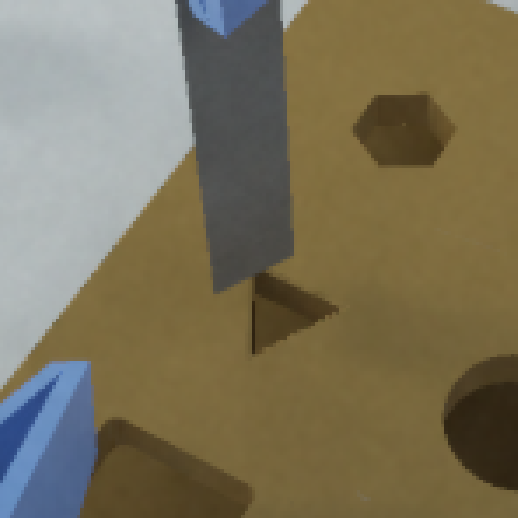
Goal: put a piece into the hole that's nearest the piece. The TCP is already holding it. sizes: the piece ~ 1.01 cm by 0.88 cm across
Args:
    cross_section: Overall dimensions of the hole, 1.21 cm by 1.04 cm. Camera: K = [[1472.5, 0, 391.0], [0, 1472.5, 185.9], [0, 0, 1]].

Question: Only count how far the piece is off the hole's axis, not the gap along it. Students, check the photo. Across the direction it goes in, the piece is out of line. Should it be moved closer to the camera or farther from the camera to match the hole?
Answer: Closer
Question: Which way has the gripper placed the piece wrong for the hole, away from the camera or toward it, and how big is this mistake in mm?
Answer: Away from the camera, 2.8 mm.
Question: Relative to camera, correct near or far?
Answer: Near
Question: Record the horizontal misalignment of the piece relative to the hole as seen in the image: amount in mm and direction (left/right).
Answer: 4.1 mm left
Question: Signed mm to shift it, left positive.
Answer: -4.1 mm
